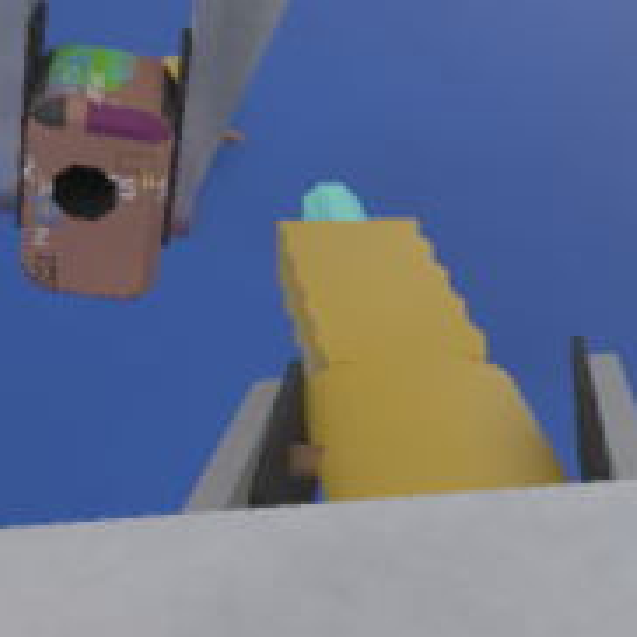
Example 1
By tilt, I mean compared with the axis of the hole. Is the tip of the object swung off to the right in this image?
No.
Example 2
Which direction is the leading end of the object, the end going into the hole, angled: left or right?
left
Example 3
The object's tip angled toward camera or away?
away
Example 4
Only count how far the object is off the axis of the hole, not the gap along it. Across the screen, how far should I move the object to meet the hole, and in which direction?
33.2 mm to the left
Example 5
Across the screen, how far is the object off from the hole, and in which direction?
33.2 mm to the right
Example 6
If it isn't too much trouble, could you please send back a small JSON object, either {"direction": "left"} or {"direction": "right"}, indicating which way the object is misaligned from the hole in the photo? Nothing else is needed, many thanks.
{"direction": "right"}
